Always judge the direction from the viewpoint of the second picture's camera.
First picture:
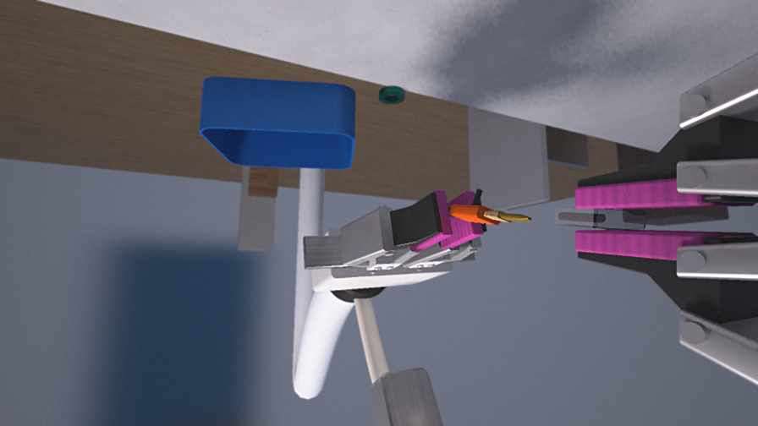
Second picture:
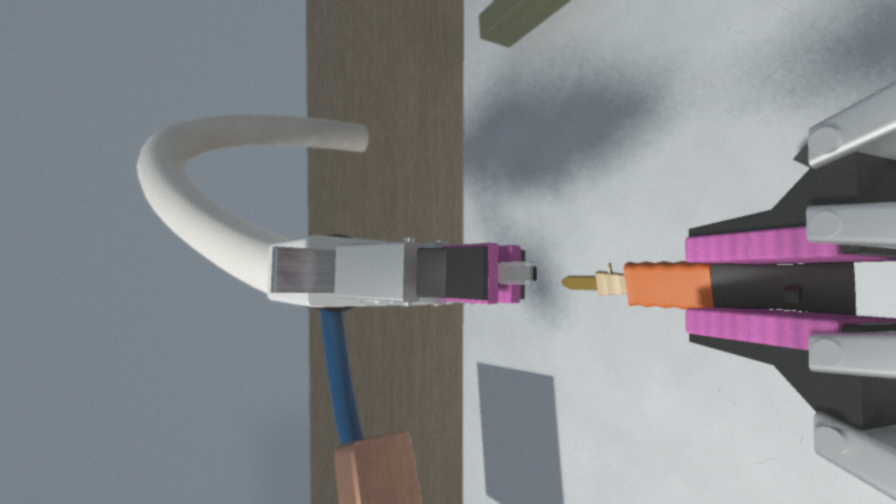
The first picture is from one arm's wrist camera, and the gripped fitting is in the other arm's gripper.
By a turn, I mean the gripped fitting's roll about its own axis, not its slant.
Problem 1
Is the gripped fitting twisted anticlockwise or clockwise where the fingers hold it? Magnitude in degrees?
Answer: Anticlockwise, 17 degrees
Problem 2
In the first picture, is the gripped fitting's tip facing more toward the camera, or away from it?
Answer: Toward
